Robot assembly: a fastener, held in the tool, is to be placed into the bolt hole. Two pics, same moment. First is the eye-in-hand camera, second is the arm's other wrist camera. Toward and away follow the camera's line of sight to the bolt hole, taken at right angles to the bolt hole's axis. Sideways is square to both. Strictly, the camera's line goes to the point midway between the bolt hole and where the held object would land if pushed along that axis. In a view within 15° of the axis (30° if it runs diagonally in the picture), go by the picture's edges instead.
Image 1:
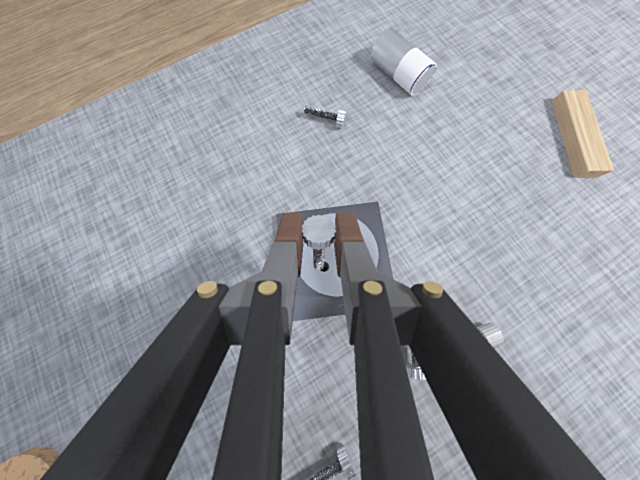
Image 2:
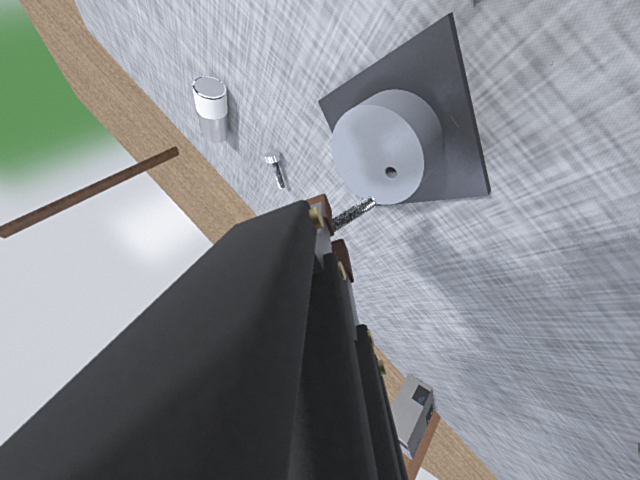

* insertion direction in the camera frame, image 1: [0.02, 0.24, 0.97]
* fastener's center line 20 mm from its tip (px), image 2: [337, 223]
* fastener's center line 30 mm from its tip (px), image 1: [318, 234]
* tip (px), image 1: [318, 265]
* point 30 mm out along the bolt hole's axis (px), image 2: [357, 205]
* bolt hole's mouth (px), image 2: [390, 173]
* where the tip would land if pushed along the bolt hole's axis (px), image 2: [395, 178]
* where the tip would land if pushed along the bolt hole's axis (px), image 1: [318, 269]
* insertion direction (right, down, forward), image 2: [0.64, -0.60, 0.48]
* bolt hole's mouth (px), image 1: [323, 266]
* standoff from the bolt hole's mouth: 22 mm
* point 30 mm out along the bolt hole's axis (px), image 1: [324, 259]

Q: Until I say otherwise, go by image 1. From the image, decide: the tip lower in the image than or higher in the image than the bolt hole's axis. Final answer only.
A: lower

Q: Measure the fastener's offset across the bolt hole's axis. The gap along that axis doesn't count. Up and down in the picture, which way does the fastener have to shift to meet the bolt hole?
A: Up

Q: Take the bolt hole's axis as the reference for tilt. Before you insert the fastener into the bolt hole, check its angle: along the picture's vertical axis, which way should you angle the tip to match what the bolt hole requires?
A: Up

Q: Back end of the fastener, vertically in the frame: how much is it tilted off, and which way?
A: 19°, up
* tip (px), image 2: [372, 201]

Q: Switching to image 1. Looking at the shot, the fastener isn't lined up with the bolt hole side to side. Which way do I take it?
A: Right

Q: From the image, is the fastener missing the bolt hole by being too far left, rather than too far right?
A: Yes

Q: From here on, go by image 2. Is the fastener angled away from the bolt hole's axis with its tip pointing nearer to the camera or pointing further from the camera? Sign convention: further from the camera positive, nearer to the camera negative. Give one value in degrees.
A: -15

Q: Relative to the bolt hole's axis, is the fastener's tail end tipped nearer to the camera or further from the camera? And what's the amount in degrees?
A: further, 15°
